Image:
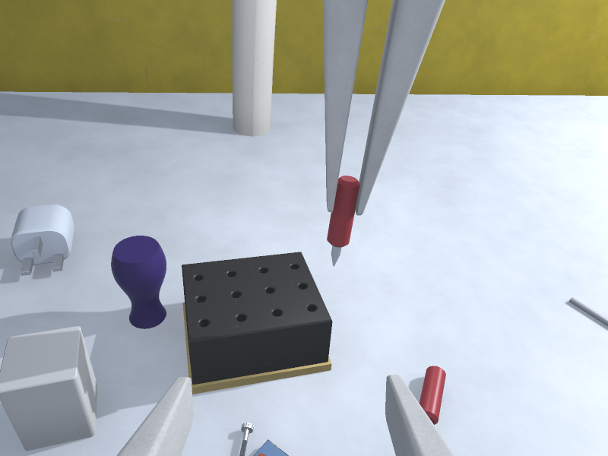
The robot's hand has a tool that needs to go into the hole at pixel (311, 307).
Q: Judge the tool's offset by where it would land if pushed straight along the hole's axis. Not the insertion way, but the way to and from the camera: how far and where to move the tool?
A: 8 mm farther from the camera

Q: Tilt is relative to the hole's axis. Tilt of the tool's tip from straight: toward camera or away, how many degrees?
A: Toward, 5°

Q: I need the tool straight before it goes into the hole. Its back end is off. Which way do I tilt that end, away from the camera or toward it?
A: Toward the camera.

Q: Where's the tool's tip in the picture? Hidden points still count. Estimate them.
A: (333, 265)

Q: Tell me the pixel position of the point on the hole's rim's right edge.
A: (316, 308)

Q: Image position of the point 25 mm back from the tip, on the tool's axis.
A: (340, 228)

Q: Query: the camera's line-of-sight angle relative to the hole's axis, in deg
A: 49

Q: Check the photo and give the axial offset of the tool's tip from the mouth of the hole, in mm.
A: 40

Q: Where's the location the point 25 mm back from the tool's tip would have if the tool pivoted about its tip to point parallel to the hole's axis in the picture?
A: (337, 230)

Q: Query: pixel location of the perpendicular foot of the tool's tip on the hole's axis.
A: (315, 256)

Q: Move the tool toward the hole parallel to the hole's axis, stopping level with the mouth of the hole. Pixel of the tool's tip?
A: (328, 317)
